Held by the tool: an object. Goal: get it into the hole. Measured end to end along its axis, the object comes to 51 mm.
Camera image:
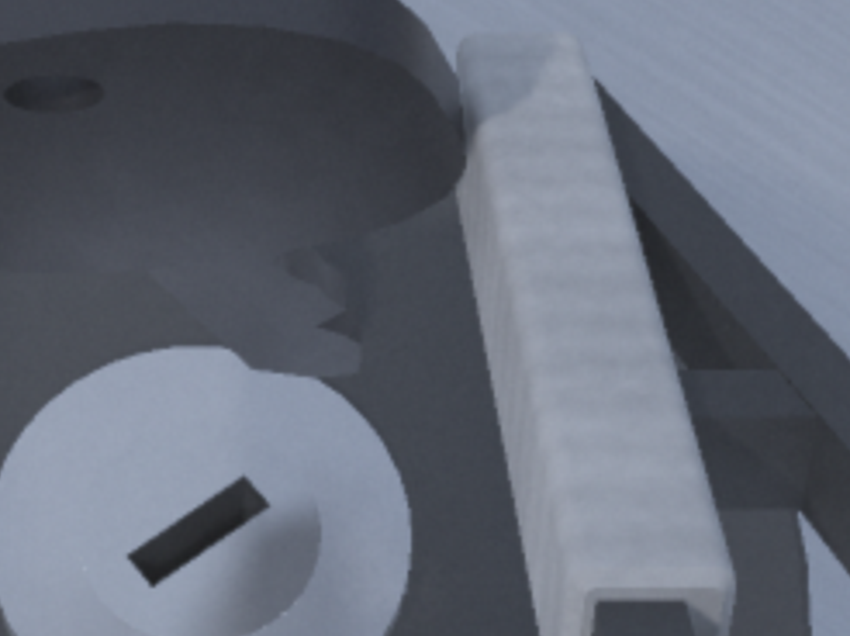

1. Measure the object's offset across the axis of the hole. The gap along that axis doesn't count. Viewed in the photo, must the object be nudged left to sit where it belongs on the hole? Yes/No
Yes
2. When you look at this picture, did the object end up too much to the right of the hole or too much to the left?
right
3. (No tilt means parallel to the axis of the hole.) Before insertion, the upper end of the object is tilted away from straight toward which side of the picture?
Left
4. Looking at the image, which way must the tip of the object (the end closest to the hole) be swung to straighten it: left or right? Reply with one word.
left
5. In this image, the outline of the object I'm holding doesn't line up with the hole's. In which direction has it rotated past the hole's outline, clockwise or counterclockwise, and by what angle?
Clockwise, 37°.
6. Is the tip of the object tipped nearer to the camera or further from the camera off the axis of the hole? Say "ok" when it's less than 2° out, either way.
further
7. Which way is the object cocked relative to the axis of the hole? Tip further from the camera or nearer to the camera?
further
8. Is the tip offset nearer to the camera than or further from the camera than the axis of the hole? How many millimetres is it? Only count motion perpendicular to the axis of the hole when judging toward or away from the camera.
5.7 mm further
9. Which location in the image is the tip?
[335, 359]
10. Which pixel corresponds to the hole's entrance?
[198, 531]
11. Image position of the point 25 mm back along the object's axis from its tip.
[202, 218]
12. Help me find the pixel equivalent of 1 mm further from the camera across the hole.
16.1
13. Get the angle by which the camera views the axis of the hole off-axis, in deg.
26
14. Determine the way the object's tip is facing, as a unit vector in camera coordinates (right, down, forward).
[0.31, 0.31, 0.90]
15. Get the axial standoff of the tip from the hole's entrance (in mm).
10.2
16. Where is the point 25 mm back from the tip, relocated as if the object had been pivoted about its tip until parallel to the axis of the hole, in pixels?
[355, 97]
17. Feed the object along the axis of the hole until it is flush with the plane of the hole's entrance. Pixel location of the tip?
[328, 446]
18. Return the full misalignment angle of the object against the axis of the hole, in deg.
21
